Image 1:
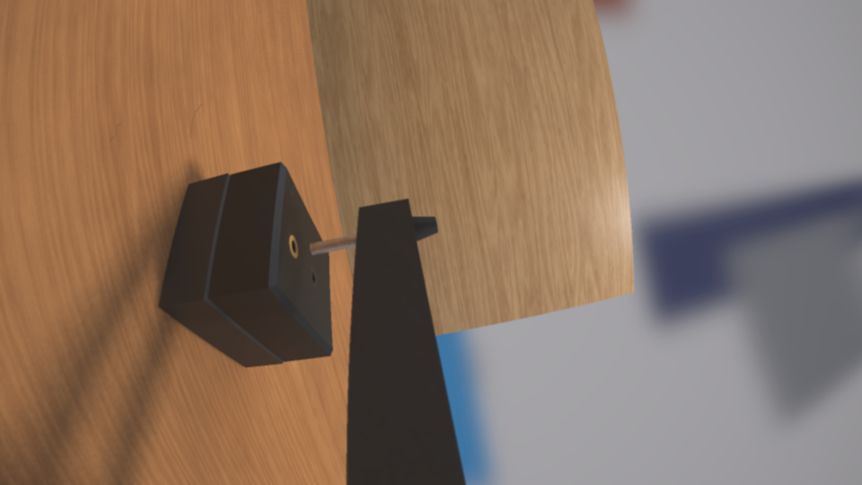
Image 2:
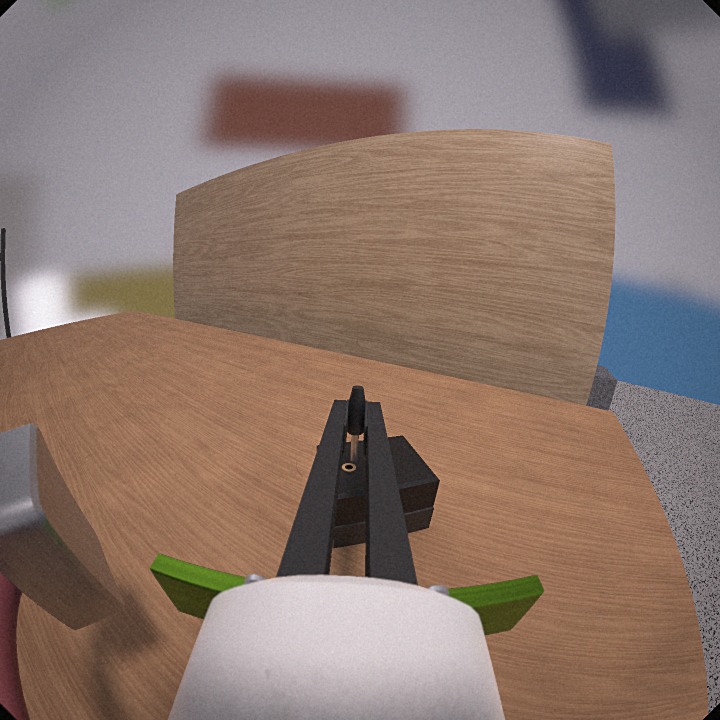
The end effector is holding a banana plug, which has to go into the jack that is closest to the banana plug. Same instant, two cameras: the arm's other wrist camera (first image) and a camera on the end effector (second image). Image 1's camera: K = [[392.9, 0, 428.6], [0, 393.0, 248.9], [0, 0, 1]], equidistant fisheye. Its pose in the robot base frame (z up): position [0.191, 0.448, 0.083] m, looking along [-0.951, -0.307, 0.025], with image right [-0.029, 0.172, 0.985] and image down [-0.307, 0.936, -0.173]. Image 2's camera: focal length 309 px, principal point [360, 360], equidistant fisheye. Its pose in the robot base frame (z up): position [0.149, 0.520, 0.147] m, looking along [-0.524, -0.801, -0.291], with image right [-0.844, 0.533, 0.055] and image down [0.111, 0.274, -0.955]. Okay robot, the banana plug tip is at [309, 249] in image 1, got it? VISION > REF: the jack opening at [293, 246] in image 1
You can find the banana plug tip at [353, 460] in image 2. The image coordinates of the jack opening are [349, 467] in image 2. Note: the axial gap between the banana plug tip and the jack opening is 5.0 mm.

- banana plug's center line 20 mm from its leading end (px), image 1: [368, 238]
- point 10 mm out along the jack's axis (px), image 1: [321, 241]
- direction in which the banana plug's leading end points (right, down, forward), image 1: [-0.98, 0.19, -0.05]
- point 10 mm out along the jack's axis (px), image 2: [349, 452]
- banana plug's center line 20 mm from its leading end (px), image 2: [355, 428]
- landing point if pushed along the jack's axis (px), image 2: [353, 467]
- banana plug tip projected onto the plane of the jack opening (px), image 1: [295, 252]
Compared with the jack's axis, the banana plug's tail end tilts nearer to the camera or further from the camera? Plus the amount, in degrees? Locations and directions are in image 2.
2 degrees further
